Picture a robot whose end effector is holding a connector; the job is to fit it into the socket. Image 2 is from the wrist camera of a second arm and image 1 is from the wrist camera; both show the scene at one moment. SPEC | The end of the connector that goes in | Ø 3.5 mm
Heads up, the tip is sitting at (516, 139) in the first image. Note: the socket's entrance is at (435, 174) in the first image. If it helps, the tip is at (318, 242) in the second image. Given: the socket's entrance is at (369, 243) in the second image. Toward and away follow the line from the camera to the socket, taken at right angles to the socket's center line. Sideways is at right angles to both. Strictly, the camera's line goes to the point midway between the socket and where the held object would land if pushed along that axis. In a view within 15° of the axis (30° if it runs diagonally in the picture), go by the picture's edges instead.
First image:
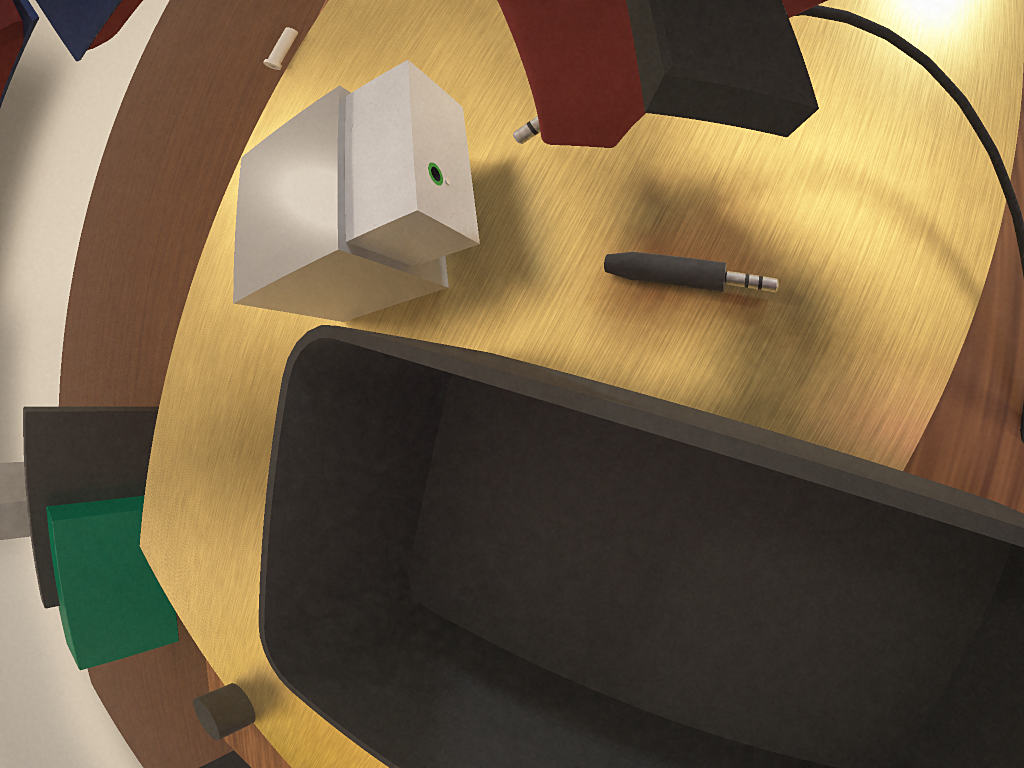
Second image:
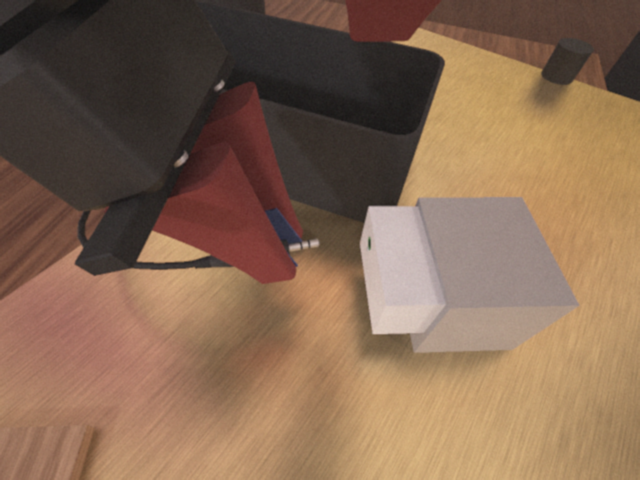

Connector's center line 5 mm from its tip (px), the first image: (534, 127)
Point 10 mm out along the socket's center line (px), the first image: (470, 159)
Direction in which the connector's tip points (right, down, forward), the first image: [-0.78, 0.39, 0.49]
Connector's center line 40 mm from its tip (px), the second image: (225, 258)
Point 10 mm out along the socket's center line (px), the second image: (347, 243)
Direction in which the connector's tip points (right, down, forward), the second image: [0.95, -0.16, 0.27]
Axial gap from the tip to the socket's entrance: 22.7 mm
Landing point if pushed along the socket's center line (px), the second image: (369, 241)
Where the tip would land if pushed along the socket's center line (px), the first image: (433, 172)
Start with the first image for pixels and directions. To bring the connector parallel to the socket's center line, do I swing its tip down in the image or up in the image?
Up
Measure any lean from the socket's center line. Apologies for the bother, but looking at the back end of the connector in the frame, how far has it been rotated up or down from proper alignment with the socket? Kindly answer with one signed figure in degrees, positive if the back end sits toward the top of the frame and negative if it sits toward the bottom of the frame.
+15°
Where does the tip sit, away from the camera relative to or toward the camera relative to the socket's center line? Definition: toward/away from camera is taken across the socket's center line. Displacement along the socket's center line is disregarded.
Toward
